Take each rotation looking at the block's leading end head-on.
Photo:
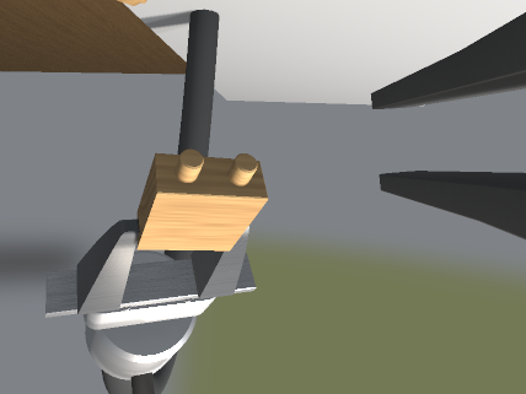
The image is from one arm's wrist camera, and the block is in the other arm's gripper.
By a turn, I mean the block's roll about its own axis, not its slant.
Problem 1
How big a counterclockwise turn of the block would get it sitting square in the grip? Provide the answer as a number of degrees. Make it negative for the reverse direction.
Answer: +6
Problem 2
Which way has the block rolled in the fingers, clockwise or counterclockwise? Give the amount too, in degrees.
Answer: 6 deg clockwise
